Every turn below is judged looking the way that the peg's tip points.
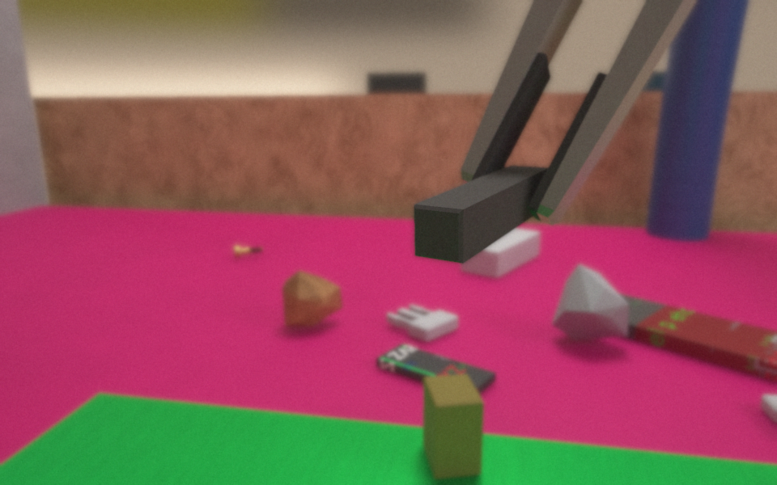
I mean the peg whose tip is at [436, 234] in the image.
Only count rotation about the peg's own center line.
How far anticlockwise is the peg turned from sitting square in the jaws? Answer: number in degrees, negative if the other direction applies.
-19
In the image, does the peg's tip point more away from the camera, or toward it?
toward
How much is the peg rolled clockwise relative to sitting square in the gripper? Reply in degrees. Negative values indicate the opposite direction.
19
